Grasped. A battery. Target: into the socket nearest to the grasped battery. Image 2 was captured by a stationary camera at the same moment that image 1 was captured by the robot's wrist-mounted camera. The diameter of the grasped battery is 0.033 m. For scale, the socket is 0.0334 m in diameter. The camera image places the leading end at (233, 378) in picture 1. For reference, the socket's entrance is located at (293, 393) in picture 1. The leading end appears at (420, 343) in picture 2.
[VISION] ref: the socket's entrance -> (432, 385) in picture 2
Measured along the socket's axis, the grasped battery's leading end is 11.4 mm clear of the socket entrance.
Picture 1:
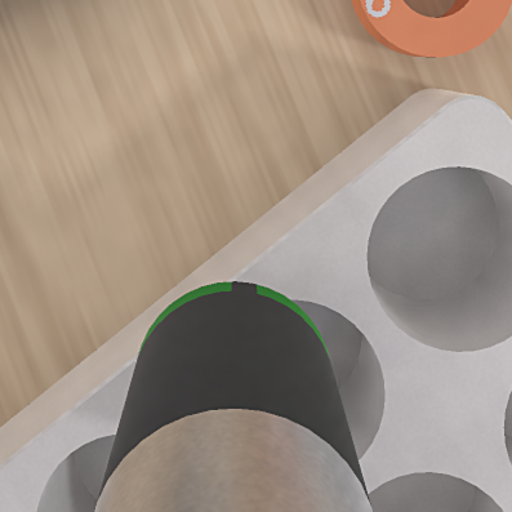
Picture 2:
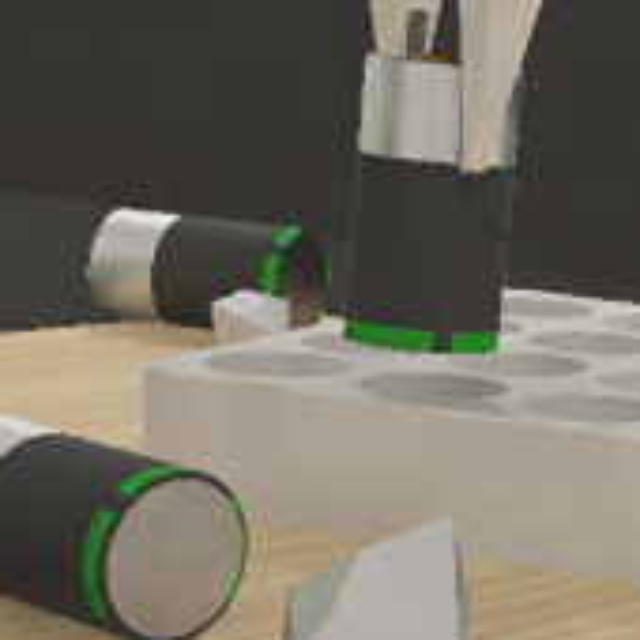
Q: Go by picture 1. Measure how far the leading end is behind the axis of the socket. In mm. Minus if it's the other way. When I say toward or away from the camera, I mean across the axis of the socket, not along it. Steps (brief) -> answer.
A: Picture 1: leading end at (233, 378), socket at (293, 393)
Picture 2: leading end at (420, 343), socket at (432, 385)
Let g be the gap along the axis, d the offset away from picture 1's camera, and s the offset to the right in picture 1
s ≈ -10.3 mm
In picture 1 it looks -3.1 mm out along the axis: 0.41 g + 0.91 d + 0.08 s = -3.1
In picture 2 it looks 9.0 mm out along the axis: 0.98 g + 0.07 d + 0.16 s = 9.0
Solving: g = 11.4 mm, d = -7.6 mm
Answer: -7.6
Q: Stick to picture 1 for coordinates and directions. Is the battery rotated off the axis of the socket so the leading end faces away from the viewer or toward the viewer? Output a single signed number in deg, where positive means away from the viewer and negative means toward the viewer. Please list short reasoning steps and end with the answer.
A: If it were straight, the battery would be seen about 23° from end-on
It's seen about 26° from end-on
Its back end leans 26 - 23 = 3° away from the viewer, so its leading end points toward the viewer
Answer: -3
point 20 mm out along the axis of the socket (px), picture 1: (299, 451)
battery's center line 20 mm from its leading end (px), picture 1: (233, 448)
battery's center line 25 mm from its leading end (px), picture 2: (430, 229)
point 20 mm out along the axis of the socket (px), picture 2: (436, 296)
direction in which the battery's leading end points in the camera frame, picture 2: [-0.11, 0.99, 0.09]
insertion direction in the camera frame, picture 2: [-0.08, 0.99, 0.14]
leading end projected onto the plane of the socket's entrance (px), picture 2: (418, 395)
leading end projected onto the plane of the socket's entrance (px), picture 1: (235, 351)
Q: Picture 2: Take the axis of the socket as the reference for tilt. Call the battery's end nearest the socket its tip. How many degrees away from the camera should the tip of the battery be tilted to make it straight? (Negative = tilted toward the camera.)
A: 3°
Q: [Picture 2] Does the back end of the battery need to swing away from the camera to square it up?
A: No
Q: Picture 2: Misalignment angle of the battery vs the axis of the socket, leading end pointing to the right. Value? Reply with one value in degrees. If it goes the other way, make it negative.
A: -2
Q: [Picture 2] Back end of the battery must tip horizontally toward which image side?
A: Left
